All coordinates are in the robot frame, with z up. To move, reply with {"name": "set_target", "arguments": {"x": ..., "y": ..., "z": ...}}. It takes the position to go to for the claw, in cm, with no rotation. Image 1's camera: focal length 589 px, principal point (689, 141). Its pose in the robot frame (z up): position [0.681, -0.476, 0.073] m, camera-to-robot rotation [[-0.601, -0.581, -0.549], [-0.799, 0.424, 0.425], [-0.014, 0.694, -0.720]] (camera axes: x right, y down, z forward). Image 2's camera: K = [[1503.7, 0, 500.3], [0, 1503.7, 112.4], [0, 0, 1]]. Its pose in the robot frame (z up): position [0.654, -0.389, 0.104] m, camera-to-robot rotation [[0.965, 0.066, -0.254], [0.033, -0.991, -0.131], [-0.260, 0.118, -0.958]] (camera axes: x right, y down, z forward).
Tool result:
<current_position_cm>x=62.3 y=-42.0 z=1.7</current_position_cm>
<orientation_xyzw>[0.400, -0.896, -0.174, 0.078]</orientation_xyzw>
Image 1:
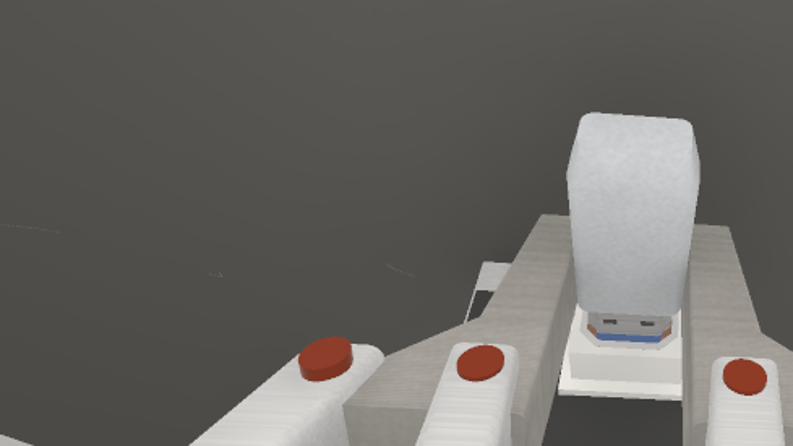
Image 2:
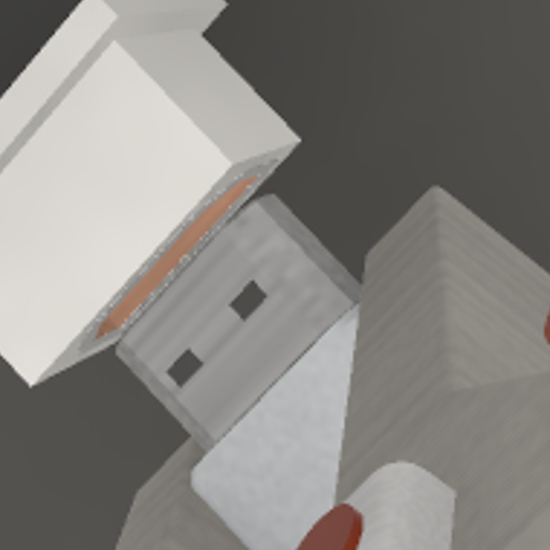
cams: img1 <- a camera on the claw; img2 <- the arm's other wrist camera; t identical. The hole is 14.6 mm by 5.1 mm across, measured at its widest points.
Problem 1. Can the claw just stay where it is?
{"name": "set_target", "arguments": {"x": 62.3, "y": -42.0, "z": 1.7}}
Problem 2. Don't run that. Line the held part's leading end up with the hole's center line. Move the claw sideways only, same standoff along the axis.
{"name": "set_target", "arguments": {"x": 62.3, "y": -42.0, "z": 1.7}}
